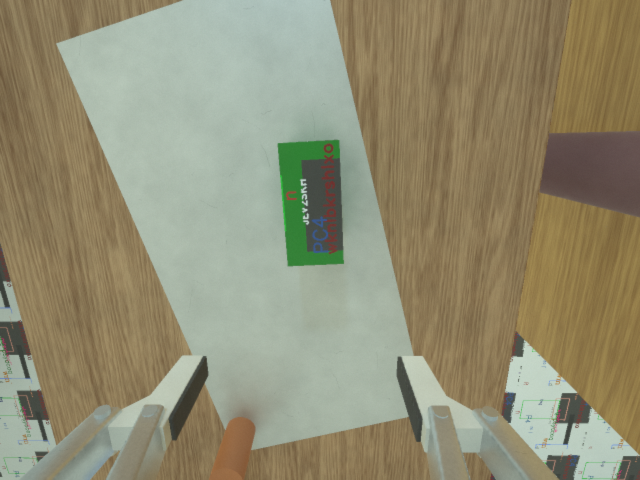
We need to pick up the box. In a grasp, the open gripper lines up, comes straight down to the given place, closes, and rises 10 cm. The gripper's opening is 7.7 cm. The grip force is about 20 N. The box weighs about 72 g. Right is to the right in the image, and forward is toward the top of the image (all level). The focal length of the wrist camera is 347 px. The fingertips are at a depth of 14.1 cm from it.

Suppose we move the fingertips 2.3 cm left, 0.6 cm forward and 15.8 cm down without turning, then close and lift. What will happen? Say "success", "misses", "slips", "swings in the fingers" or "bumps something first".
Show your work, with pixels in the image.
Open fingertips: [241, 241] and [332, 240]
Their height above the table: 4.4 cm
Way in: a finger hits the box at [333, 257].
Answer: bumps something first

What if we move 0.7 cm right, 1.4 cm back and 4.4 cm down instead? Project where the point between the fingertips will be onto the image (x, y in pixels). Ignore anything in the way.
[320, 335]

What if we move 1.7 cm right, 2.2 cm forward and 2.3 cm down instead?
[341, 291]

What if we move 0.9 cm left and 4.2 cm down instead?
[289, 315]

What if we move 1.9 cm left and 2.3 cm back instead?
[258, 410]
